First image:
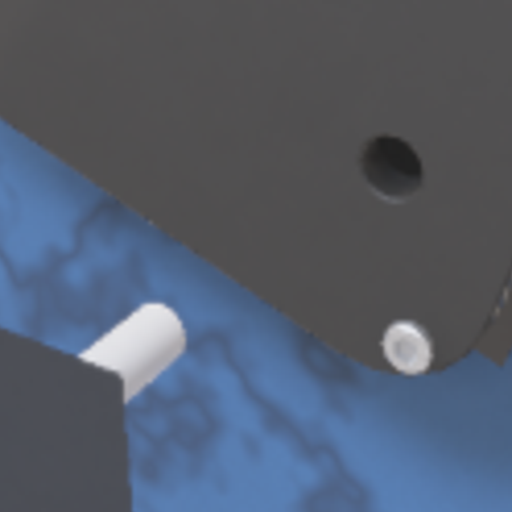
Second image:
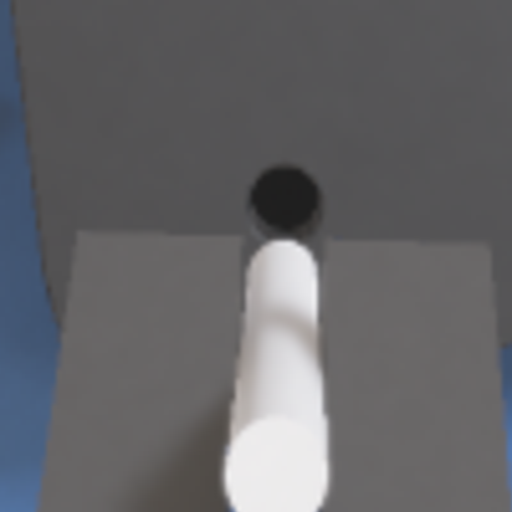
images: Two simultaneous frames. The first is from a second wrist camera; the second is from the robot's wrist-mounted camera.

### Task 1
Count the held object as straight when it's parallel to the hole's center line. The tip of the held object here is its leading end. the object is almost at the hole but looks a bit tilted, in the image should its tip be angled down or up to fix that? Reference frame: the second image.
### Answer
its tip should be angled up.
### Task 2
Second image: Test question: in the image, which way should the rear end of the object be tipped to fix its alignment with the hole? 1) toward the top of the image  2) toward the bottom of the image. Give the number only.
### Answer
2
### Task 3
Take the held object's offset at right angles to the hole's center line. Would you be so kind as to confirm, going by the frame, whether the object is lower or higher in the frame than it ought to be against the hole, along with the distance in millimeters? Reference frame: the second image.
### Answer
Higher, 4.1 mm
